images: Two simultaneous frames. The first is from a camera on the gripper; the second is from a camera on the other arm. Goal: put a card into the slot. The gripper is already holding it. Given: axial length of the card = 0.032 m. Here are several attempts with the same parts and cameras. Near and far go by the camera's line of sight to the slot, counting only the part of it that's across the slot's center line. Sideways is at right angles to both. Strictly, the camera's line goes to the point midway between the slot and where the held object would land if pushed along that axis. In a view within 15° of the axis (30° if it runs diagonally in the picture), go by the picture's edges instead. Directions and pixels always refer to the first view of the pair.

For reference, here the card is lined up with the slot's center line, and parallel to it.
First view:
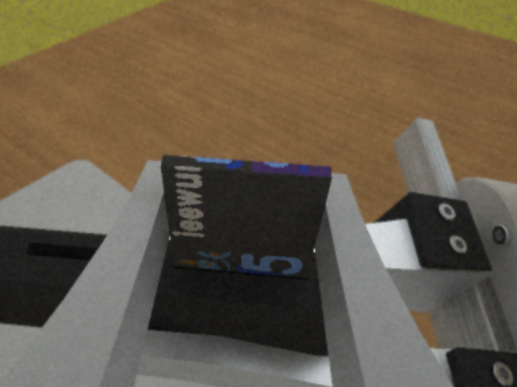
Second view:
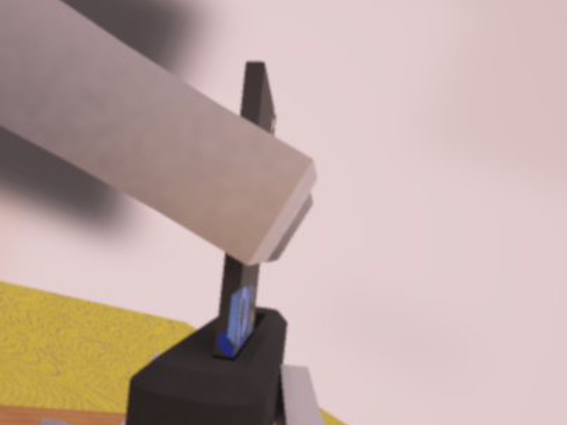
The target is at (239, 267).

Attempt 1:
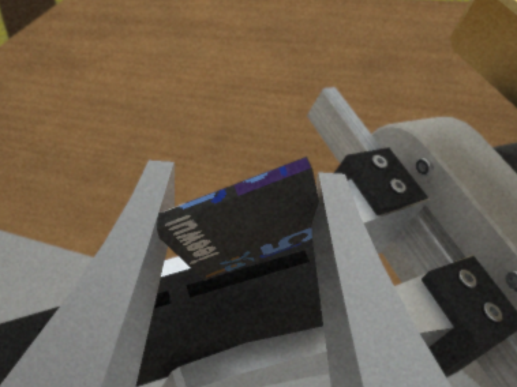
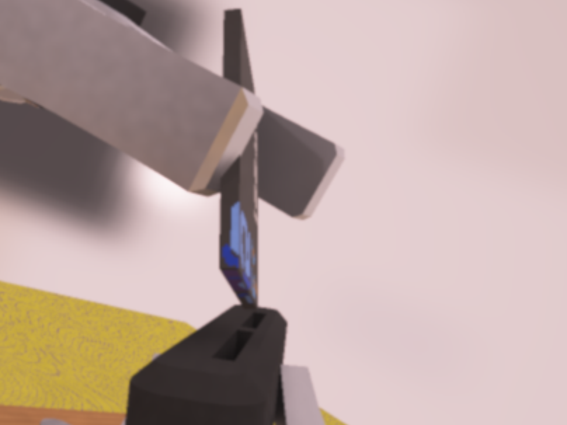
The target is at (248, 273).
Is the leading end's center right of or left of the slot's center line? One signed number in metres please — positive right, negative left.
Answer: 0.002

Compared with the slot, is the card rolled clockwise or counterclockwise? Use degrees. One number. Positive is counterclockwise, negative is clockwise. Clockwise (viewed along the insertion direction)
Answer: -1

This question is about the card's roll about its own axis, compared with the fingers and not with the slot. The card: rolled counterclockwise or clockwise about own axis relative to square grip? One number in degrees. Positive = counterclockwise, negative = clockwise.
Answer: 22

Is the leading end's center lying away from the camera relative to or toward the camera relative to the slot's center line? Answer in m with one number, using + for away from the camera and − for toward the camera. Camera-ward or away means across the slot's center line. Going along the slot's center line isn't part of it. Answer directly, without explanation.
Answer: 0.001

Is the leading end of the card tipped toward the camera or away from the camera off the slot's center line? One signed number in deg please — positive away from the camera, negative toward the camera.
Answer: 13

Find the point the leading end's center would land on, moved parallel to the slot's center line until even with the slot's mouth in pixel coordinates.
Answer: (260, 268)

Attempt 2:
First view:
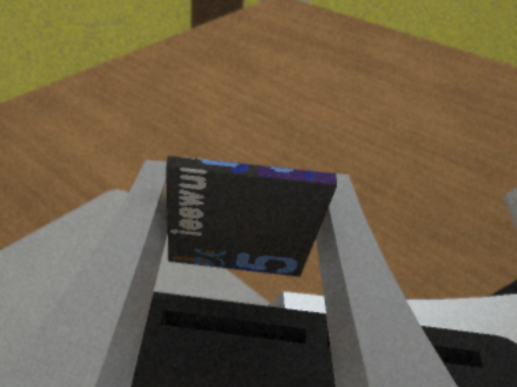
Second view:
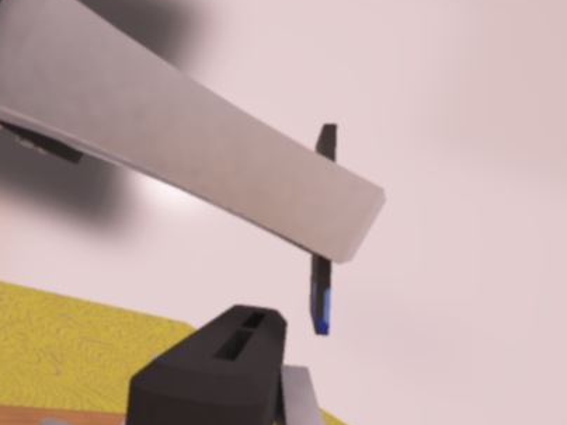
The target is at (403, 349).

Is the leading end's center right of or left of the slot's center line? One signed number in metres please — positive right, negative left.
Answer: -0.031

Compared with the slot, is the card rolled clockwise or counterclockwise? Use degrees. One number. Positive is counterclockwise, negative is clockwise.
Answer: 2

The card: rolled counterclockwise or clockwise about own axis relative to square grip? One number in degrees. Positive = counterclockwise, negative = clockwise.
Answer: 0

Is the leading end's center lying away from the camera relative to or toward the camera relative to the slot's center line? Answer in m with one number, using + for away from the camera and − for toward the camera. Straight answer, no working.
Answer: 0.003

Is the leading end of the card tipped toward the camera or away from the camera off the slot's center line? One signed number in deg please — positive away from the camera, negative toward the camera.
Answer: 3

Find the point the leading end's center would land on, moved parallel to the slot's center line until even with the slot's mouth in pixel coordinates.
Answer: (233, 266)

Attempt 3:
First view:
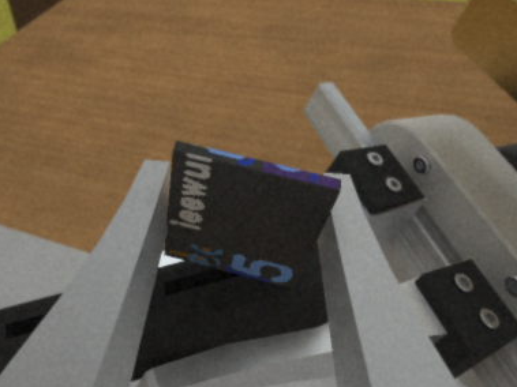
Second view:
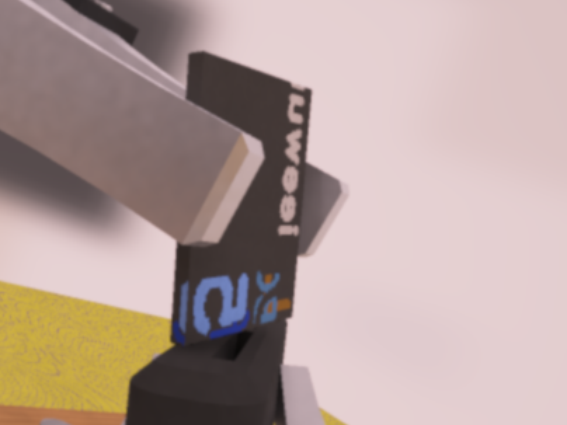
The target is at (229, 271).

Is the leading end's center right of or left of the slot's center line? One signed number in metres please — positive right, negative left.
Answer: 0.000

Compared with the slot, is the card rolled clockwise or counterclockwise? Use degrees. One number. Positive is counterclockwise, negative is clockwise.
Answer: -28

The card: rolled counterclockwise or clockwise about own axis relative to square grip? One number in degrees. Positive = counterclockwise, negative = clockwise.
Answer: -7

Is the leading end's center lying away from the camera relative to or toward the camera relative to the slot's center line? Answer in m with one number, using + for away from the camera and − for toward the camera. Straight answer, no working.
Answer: 0.000

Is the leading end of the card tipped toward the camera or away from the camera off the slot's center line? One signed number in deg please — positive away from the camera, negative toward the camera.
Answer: -1

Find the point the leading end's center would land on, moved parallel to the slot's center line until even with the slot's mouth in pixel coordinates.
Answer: (229, 271)

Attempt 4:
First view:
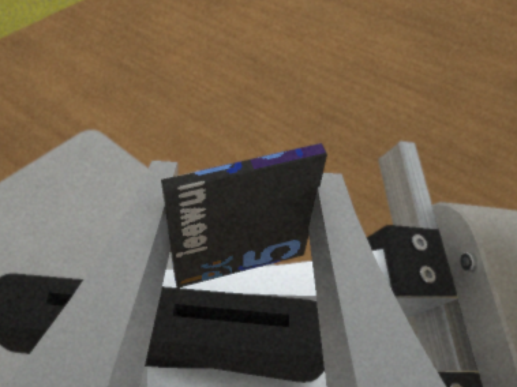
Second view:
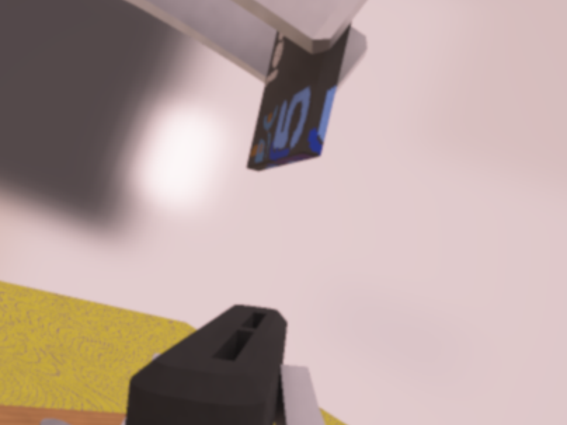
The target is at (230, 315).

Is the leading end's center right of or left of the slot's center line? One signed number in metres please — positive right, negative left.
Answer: 0.002

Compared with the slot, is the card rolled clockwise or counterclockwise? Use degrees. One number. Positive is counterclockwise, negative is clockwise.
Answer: 20

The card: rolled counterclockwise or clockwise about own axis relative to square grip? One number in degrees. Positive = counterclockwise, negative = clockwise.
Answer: 20

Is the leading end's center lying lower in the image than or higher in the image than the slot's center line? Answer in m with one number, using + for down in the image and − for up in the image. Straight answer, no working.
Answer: -0.003

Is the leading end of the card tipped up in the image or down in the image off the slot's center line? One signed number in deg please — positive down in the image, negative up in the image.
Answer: 7

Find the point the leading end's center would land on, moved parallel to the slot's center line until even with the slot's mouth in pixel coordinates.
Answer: (239, 302)

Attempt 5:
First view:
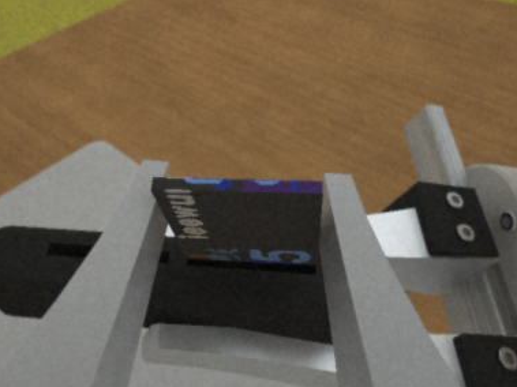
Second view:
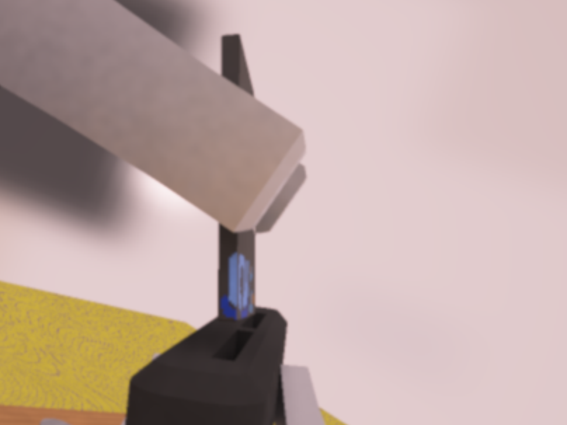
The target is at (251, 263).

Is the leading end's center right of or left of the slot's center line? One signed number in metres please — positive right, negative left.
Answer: 0.000

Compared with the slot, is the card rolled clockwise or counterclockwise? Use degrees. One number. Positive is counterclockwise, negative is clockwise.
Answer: 0

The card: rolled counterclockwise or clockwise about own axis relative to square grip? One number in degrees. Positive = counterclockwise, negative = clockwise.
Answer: 0

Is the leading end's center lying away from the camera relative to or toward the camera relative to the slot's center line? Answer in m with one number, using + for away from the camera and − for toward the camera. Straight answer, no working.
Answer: 0.000

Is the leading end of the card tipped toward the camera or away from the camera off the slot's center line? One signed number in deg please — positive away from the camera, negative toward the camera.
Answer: 6

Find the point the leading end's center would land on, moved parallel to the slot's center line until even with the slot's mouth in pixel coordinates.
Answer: (250, 263)
